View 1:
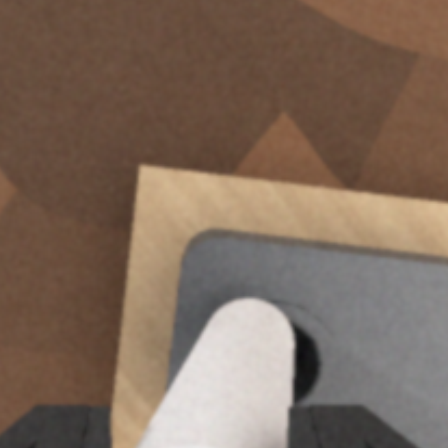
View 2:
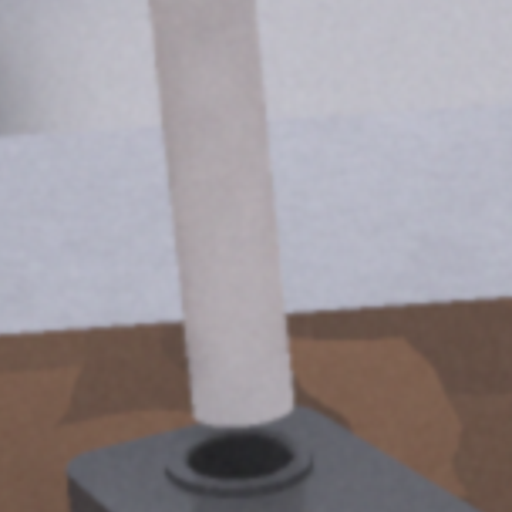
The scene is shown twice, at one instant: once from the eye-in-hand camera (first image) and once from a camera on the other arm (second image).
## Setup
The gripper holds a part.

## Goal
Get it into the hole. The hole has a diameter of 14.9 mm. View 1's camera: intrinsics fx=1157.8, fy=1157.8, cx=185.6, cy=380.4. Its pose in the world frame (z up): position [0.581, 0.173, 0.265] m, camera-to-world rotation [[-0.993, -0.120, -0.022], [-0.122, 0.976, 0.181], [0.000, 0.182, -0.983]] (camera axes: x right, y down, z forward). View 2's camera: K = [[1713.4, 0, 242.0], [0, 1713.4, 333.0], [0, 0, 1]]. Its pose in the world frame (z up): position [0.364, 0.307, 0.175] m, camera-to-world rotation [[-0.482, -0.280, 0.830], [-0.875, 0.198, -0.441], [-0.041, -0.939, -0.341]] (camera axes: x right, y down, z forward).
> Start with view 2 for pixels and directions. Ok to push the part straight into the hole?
Not yet. Tilt the part's tail end 3° right and 5° closer to the camera, pivoting on its leading end. Move the part 1.0 mm left and 6.2 mm closer to the camera. Then slide it straight in.
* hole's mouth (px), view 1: [274, 365]
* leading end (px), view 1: [248, 343]
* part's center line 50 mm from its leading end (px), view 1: [230, 406]
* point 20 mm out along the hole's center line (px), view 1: [284, 388]
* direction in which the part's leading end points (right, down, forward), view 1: [0.10, -0.18, 0.98]
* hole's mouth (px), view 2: [238, 456]
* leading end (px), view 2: [243, 409]
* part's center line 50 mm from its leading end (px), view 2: [208, 64]
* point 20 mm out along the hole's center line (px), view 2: [232, 324]
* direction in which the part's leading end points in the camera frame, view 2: [0.10, 0.96, 0.27]
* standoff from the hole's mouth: 4.6 mm
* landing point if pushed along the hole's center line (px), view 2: [245, 438]
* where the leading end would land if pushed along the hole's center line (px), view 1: [247, 339]

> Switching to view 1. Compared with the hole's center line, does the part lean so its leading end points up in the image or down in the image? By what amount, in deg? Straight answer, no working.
0°
